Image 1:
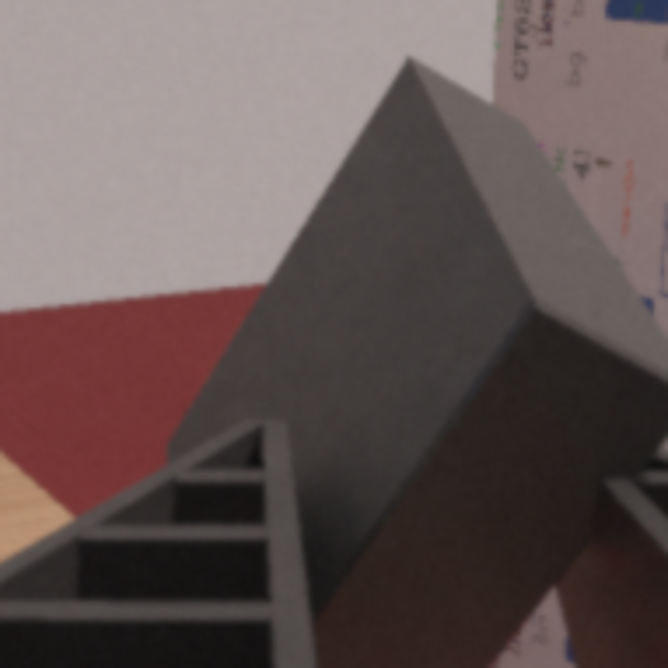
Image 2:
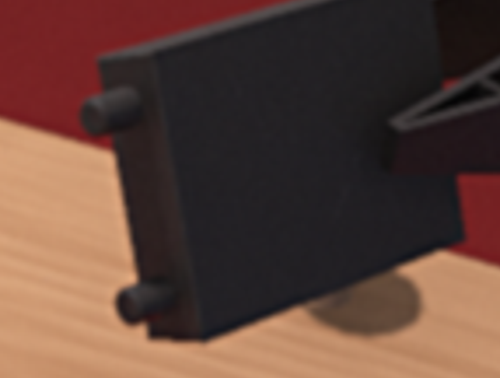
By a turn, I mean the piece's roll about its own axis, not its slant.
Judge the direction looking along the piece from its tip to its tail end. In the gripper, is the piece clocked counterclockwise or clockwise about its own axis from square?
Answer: counterclockwise

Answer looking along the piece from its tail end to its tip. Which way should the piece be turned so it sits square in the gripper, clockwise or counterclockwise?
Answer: counterclockwise

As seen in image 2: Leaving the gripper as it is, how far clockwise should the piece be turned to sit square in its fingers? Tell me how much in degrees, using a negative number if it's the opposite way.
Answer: 30

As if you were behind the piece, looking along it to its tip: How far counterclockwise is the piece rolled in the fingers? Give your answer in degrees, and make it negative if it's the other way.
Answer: -30
